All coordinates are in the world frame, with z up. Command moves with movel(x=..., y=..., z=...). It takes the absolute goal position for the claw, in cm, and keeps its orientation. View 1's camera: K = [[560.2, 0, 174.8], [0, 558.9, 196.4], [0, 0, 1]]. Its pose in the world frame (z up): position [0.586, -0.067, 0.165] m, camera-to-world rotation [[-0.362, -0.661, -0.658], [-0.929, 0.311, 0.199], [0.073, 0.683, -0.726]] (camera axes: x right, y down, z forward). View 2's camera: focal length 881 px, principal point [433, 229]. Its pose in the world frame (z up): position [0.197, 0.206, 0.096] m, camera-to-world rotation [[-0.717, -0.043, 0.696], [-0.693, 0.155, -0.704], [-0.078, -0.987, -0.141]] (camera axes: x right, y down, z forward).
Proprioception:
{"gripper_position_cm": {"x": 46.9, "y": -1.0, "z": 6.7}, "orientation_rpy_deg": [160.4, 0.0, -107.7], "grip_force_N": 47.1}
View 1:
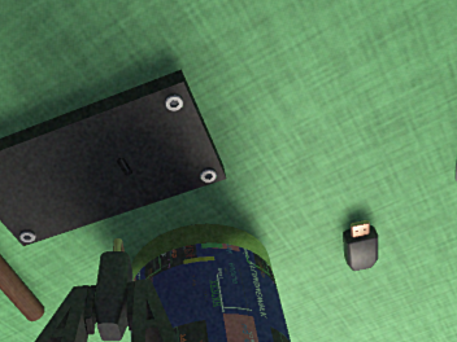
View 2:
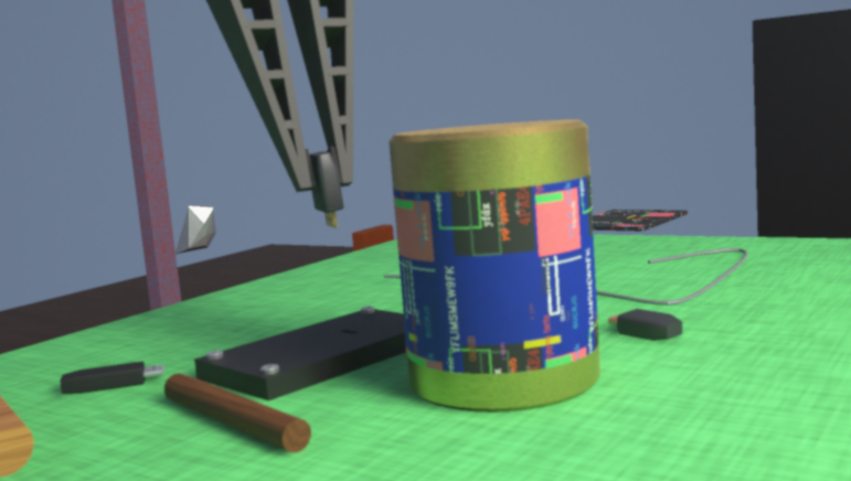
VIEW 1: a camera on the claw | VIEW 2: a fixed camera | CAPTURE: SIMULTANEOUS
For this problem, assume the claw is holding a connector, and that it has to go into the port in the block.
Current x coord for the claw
46.9 cm
